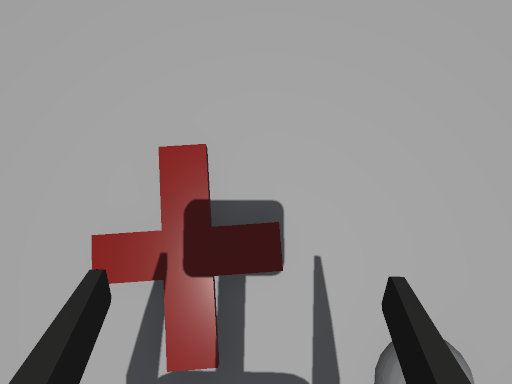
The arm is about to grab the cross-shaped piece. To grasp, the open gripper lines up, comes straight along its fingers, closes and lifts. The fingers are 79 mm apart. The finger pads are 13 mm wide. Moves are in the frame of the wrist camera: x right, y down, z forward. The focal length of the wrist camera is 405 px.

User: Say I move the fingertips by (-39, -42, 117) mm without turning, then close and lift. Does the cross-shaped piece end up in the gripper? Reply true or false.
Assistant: true

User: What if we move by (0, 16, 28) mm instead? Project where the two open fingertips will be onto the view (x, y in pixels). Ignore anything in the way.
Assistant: (137, 309) and (359, 314)

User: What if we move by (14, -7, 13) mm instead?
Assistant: (168, 253) and (416, 259)

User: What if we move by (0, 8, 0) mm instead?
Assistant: (108, 313) and (385, 319)

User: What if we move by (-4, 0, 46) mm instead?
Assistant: (139, 257) and (337, 262)

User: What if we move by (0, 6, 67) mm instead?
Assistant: (162, 263) and (338, 268)

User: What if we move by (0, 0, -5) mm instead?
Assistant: (102, 287) and (390, 293)

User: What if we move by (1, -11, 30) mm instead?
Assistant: (141, 235) and (360, 240)
